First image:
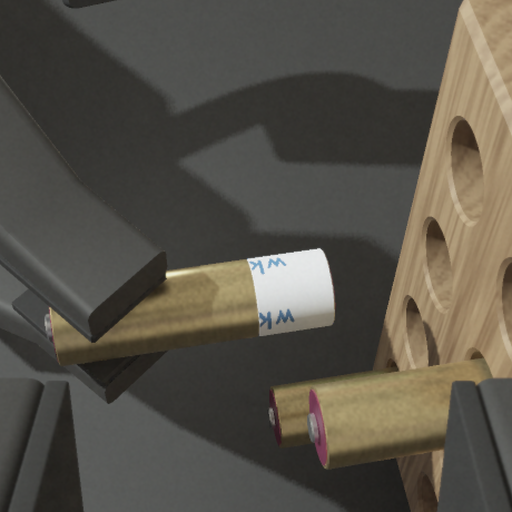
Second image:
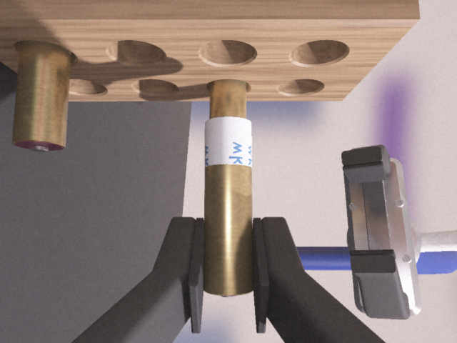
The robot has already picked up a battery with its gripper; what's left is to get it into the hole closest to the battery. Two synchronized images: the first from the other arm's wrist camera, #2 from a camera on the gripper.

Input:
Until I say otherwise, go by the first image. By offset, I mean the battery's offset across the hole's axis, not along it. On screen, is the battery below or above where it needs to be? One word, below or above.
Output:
below
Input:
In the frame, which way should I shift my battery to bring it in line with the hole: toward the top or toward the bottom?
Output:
top
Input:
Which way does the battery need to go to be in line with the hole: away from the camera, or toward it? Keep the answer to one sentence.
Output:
It needs to go away from the camera.
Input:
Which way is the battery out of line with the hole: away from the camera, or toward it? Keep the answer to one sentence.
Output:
It is out of line toward the camera.
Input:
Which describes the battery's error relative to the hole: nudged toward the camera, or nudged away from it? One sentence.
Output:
It's nudged toward the camera.
